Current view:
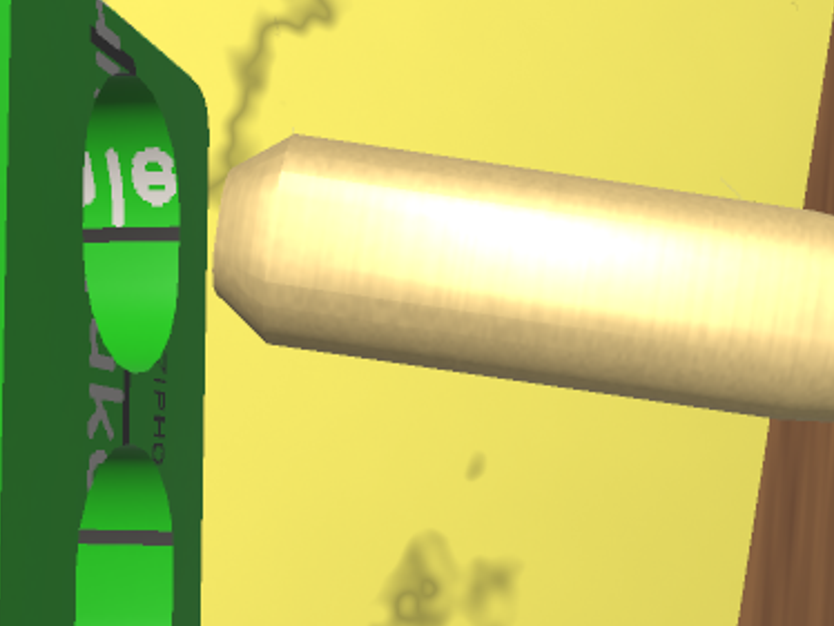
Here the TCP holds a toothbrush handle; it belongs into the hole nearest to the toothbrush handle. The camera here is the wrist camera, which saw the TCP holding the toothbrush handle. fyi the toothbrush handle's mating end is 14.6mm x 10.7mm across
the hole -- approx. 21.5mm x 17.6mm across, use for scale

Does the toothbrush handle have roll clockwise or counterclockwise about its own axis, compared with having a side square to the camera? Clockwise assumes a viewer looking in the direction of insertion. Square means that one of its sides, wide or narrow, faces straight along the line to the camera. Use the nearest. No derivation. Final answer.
Clockwise
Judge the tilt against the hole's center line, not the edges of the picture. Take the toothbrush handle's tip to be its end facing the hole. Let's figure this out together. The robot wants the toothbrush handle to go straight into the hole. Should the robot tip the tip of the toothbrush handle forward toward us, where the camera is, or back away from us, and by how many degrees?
Back away from us, 8 degrees.
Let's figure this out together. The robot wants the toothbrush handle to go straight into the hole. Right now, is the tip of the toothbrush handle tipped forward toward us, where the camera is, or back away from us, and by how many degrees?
Forward toward us, 8 degrees.
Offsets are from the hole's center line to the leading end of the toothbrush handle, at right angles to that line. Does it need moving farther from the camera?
Yes.
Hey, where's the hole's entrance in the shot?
[135, 224]
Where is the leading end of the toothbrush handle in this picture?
[225, 231]
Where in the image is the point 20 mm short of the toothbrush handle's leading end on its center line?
[510, 273]
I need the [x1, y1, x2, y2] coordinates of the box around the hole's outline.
[83, 72, 179, 371]
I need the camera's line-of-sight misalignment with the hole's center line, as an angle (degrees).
68
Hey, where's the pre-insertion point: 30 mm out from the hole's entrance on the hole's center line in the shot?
[548, 217]
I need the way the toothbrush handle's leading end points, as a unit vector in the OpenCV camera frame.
[-0.99, -0.15, -0.01]
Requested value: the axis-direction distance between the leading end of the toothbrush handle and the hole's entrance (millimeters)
8
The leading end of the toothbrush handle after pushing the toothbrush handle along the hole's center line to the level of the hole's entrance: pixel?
[118, 233]
